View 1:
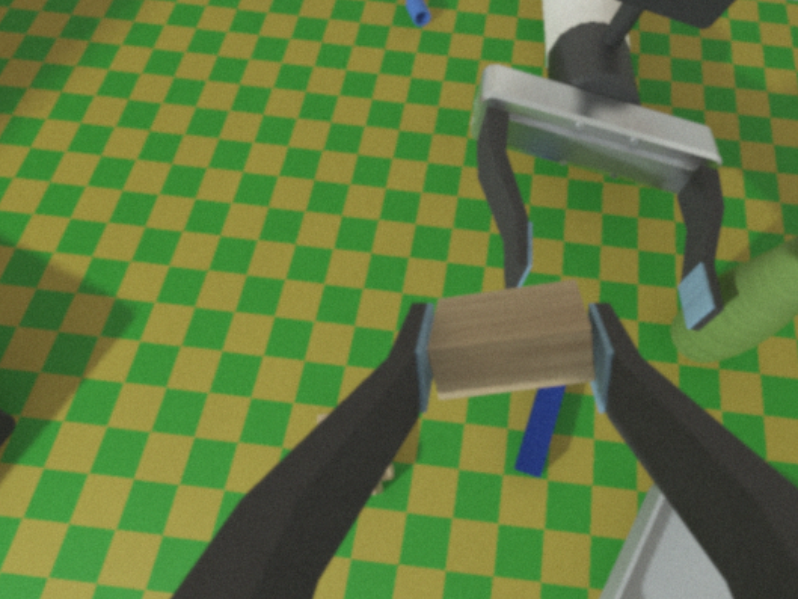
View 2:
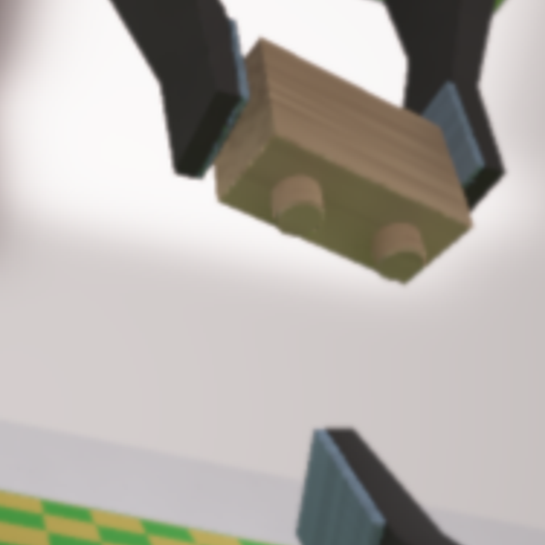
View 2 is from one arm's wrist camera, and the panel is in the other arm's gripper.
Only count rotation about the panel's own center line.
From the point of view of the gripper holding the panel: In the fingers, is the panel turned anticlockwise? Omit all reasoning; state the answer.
Yes

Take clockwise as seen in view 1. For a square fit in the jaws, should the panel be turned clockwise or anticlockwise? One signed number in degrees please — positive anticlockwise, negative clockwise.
-9

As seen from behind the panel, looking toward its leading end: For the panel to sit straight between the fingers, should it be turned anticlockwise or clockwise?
Clockwise
